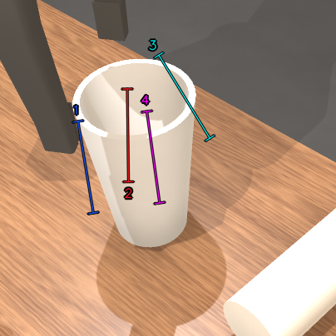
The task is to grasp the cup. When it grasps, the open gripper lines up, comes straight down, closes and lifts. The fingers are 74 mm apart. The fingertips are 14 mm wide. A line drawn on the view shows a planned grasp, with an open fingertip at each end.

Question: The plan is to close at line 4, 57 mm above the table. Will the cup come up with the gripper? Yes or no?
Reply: Yes
